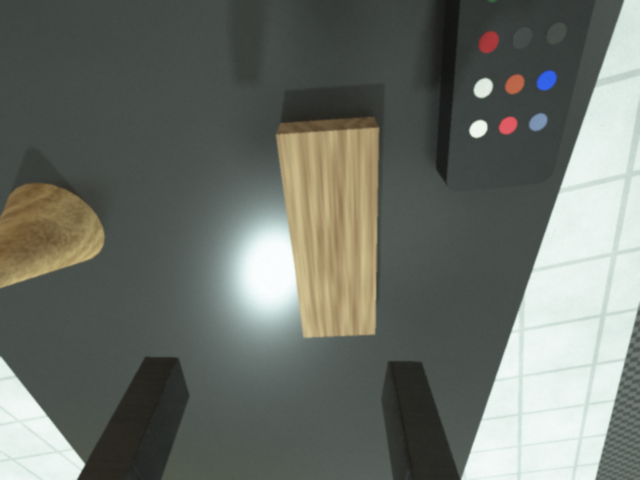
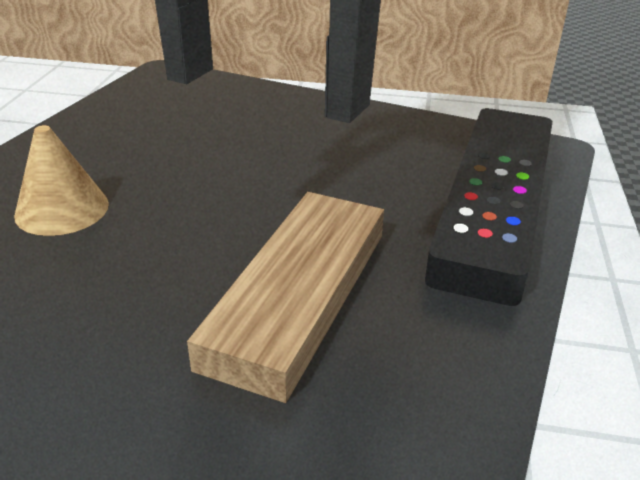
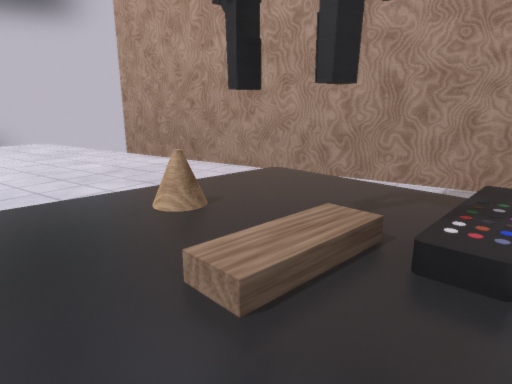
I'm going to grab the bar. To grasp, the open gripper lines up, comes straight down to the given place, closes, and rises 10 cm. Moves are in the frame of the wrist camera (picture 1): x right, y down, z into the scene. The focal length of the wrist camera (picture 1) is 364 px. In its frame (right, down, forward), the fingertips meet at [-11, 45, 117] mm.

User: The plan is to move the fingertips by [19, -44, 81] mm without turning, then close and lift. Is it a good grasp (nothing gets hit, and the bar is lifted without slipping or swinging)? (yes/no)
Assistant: yes

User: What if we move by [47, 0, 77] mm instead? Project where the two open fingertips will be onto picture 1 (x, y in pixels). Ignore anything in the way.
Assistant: [326, 322] and [447, 325]

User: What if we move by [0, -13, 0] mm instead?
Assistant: [184, 337] and [384, 340]
